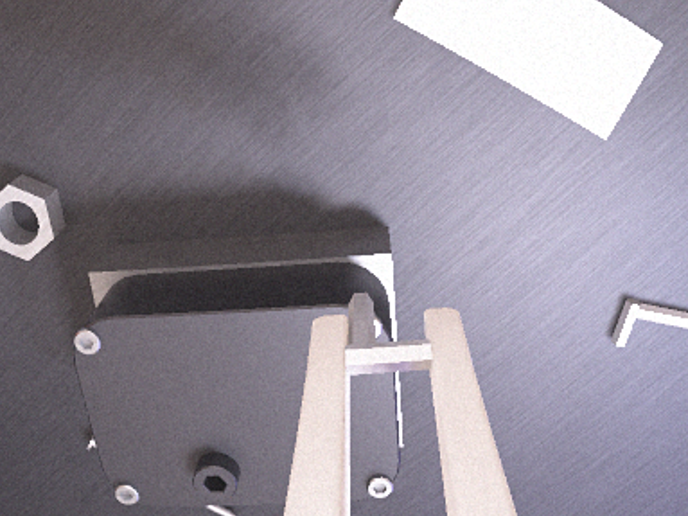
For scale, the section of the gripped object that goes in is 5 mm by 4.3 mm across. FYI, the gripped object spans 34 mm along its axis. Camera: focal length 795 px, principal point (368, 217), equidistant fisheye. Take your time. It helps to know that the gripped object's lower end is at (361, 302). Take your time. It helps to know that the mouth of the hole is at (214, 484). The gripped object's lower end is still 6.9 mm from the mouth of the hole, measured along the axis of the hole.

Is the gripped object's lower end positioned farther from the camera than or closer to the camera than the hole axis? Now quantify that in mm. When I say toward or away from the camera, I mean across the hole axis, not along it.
57.5 mm closer

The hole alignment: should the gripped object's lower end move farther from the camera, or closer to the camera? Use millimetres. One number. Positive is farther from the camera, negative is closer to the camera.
+57.5

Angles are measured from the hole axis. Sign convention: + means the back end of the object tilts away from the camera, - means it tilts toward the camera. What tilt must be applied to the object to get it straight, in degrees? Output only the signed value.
+8.6

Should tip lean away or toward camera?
toward

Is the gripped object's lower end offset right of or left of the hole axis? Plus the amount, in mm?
25.5 mm right

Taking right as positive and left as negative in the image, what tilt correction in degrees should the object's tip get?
-1.7°

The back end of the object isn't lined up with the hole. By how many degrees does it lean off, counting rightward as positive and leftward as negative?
-1.7°
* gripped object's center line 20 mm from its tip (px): (361, 335)
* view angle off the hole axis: 39.7°
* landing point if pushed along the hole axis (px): (360, 288)
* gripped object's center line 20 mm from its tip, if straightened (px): (361, 350)
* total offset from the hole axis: 62.9 mm
